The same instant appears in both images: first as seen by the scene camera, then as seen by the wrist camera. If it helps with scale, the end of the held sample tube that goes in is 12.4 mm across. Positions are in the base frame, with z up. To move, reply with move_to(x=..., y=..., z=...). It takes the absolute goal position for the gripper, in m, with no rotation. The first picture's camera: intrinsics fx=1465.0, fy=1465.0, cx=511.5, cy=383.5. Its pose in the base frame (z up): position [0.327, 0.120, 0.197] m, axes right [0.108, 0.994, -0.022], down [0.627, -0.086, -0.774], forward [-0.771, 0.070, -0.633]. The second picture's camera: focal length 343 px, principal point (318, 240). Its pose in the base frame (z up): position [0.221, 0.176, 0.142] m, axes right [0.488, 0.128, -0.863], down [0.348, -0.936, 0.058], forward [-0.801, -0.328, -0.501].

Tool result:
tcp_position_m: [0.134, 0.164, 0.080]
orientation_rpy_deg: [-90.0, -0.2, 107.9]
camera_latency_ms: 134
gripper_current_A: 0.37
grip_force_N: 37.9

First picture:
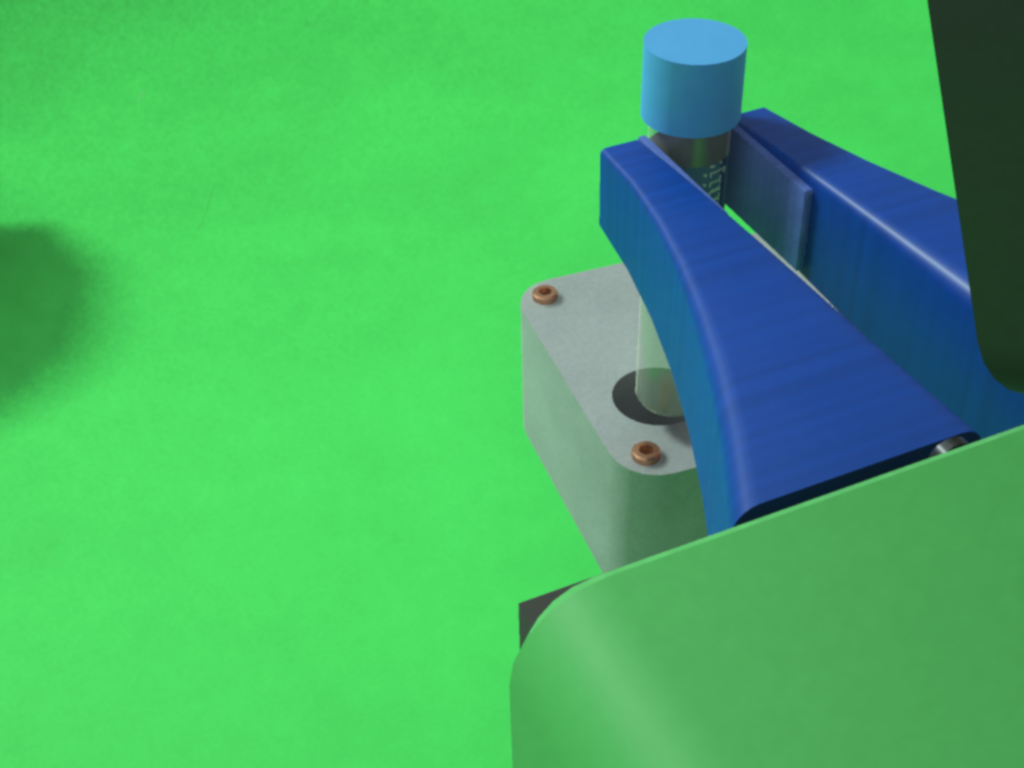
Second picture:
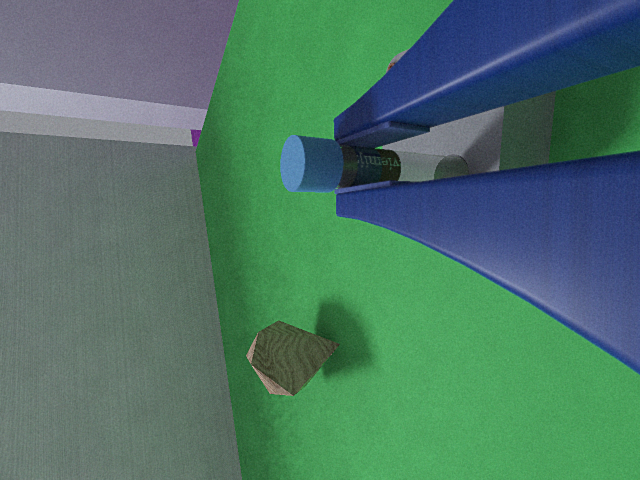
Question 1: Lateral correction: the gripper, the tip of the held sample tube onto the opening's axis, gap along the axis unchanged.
move_to(x=0.129, y=0.163, z=0.080)
